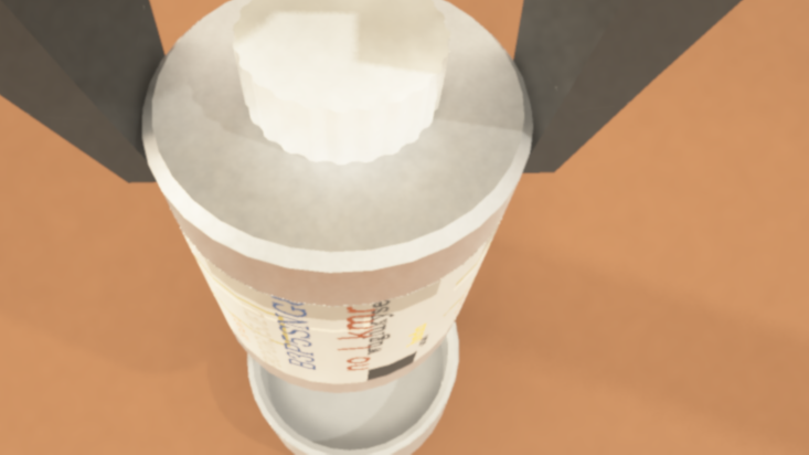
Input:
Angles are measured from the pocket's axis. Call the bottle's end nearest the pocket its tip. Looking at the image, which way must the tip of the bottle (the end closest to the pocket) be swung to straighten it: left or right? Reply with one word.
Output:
right
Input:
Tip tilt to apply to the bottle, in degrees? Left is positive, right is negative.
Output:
-2.5°
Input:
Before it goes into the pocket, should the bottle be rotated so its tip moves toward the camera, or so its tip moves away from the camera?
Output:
It should be rotated so its tip moves toward the camera.
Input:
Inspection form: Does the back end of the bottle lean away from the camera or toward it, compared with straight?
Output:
The back end leans 1.7° toward the camera.
